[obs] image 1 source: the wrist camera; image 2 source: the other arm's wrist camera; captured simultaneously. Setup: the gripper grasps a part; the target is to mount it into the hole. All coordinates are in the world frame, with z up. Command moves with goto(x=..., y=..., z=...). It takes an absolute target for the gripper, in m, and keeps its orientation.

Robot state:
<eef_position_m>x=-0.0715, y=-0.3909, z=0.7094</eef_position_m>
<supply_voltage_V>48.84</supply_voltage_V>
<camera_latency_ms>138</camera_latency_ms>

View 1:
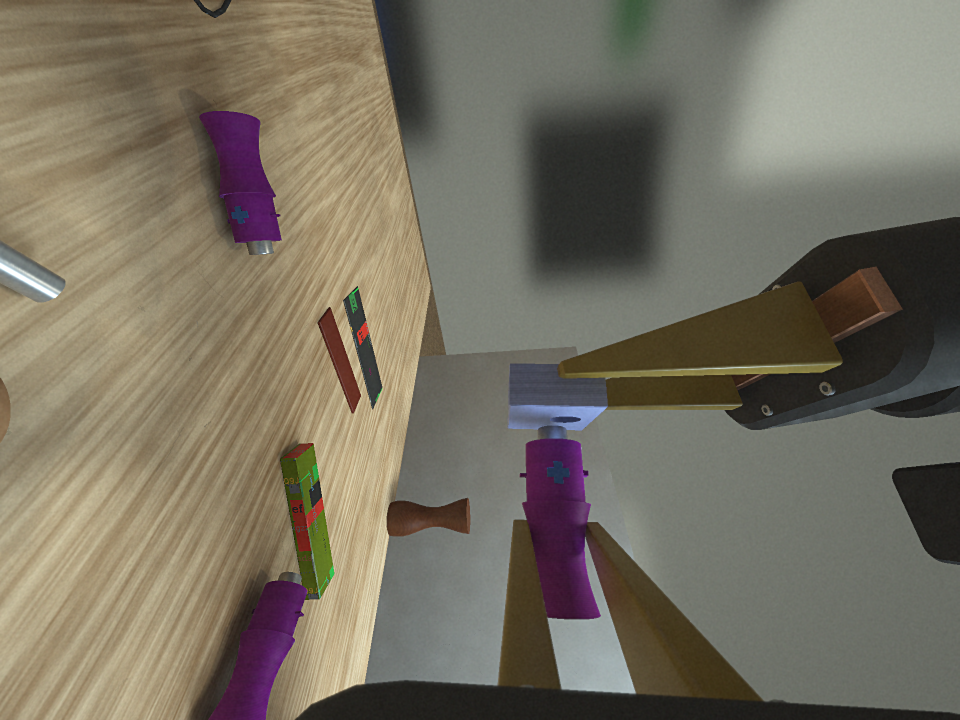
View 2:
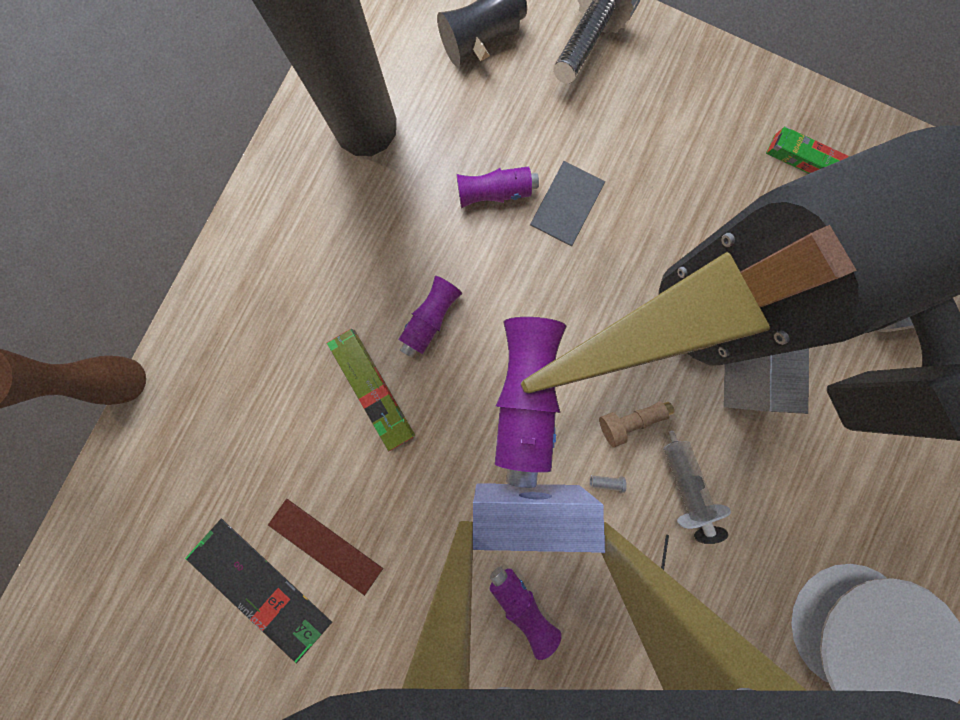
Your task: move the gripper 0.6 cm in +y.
goto(x=-0.0715, y=-0.3849, z=0.7094)
